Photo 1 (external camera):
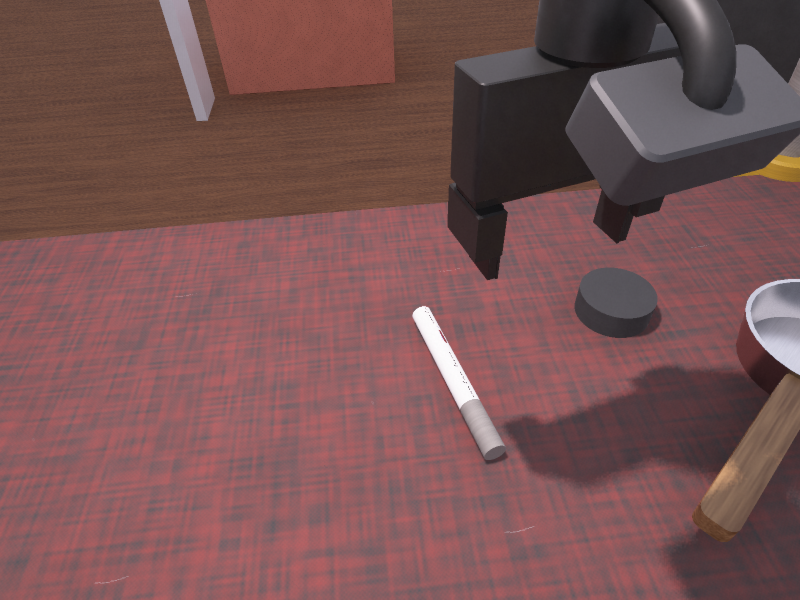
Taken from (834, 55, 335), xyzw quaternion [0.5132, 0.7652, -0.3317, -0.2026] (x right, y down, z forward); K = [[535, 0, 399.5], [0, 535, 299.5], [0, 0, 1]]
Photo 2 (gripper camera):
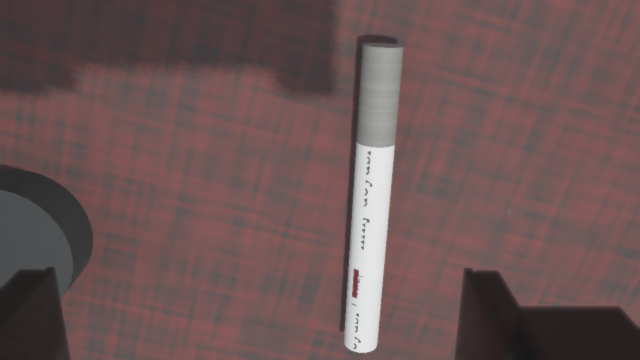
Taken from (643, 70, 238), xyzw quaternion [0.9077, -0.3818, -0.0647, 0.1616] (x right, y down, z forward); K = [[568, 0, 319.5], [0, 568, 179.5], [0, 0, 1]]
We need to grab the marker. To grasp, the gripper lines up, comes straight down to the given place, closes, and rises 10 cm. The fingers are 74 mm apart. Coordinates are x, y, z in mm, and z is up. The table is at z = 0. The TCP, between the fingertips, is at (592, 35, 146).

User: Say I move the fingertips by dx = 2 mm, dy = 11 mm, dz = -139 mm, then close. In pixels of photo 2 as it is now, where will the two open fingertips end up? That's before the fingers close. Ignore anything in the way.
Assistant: (186, 105) and (365, 106)

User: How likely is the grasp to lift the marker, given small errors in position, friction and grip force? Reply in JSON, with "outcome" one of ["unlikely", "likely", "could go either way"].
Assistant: {"outcome": "unlikely"}
